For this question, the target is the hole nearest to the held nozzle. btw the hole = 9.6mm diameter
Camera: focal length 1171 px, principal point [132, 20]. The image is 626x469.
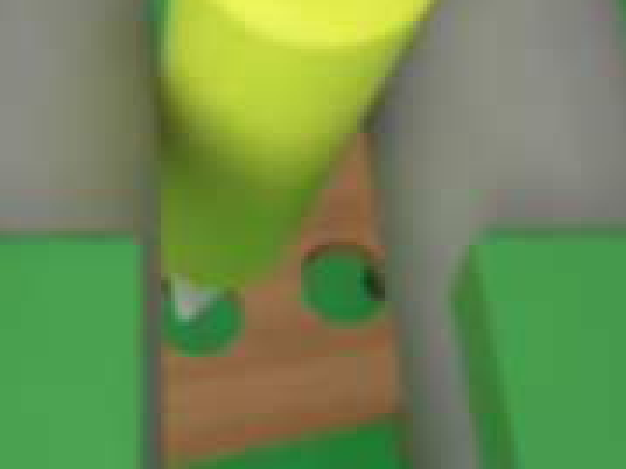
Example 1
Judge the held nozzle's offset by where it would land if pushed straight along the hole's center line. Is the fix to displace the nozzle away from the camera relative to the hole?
Yes
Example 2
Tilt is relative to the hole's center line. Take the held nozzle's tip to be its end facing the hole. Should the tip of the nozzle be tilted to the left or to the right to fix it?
The tip should be tilted to the right.
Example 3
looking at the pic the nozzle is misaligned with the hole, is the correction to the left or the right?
to the right
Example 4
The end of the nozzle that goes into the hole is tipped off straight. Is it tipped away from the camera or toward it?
away
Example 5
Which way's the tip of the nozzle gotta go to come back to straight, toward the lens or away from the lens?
Toward
